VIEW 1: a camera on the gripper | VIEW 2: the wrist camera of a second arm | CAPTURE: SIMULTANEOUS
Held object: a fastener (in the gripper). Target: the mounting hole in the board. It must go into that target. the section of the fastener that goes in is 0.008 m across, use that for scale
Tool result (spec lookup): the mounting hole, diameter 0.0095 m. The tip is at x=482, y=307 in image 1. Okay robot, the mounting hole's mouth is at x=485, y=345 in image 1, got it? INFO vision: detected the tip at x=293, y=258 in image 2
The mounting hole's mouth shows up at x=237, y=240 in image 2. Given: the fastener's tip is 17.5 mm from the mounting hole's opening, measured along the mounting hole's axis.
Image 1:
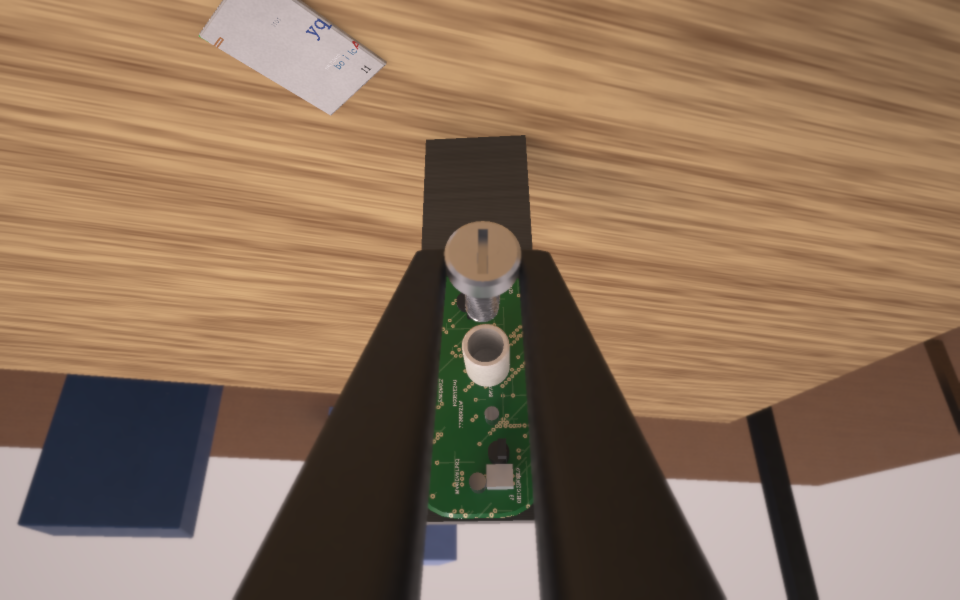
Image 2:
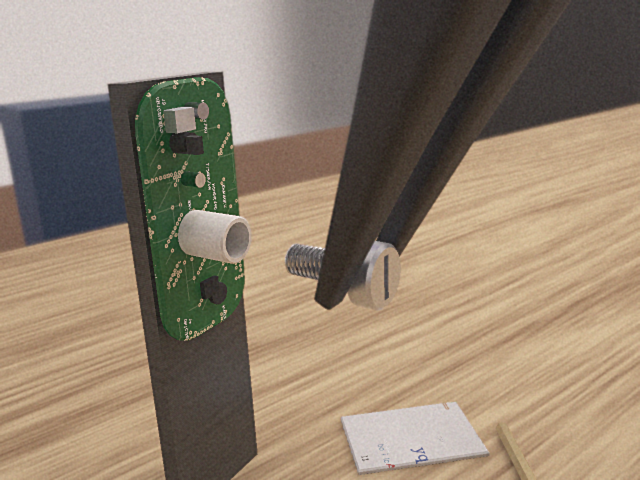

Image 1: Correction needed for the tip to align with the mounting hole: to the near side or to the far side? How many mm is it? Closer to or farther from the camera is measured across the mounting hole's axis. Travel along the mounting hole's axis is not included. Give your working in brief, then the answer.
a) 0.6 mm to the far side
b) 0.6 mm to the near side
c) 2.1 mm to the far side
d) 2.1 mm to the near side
Image 1: tip at x=482, y=307, mounting hole at x=485, y=345
Image 2: tip at x=293, y=258, mounting hole at x=237, y=240
Let g be the gap along the axis, d the offset away from image 1's camera, and s the offset to the right in image 1
s ≈ 0.2 mm
In image 1 it looks 8.8 mm out along the axis: 0.39 g + 0.92 d = 8.8
In image 2 it looks 14.3 mm out along the axis: 0.78 g + 0.3 d - 0.55 s = 14.3
Solving: g = 17.7 mm, d = 2.1 mm
=> d
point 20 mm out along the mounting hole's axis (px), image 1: x=481, y=311
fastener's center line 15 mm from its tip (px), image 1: x=482, y=277
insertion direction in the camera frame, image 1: [0.06, 0.47, 0.88]
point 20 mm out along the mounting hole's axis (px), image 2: x=301, y=251
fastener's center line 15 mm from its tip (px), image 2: x=345, y=269
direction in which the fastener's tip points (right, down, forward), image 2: [-0.81, -0.13, 0.57]
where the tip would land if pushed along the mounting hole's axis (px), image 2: x=238, y=248
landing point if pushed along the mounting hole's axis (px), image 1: x=485, y=337

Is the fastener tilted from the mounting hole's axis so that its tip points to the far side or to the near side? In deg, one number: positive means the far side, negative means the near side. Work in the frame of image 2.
3
